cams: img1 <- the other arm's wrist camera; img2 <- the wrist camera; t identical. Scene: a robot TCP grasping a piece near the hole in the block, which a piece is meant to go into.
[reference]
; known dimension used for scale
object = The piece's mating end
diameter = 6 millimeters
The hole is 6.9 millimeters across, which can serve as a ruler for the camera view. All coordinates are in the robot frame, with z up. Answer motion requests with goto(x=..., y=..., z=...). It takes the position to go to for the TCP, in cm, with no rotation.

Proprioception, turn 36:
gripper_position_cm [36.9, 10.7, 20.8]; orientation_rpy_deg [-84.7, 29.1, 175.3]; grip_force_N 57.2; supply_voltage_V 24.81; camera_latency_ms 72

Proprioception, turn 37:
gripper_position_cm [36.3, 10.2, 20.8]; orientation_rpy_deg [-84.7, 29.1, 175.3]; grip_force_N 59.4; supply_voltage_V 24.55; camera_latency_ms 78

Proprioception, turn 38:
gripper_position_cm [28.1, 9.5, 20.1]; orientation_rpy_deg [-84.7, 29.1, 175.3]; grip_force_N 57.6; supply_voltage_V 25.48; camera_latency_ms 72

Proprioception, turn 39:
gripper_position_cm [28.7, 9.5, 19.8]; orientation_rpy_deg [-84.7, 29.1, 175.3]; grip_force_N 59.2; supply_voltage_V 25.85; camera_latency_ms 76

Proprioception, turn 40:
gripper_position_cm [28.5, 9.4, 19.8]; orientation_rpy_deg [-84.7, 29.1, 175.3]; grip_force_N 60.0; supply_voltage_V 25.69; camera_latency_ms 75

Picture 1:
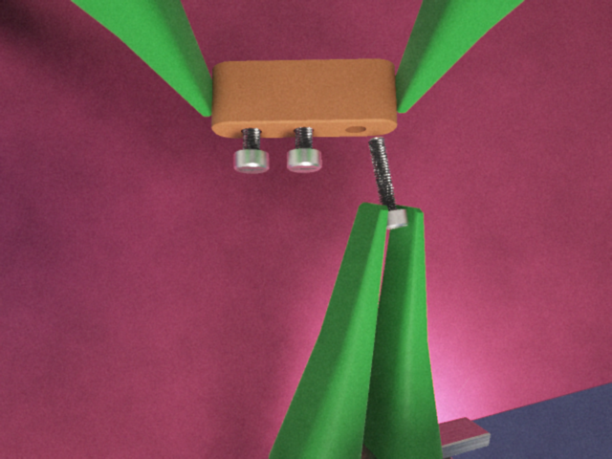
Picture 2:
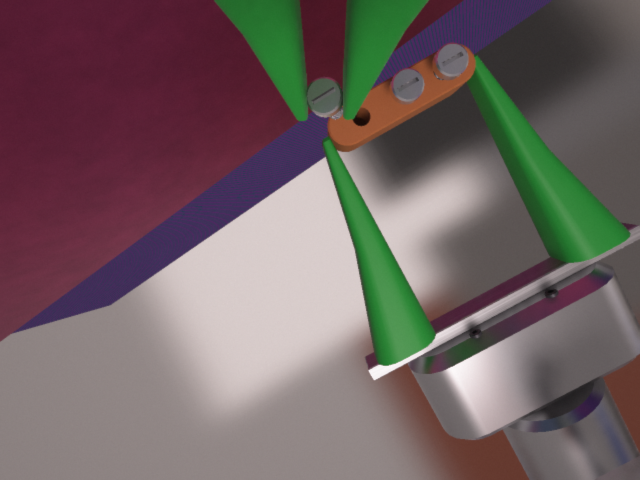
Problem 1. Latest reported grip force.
60.0 N
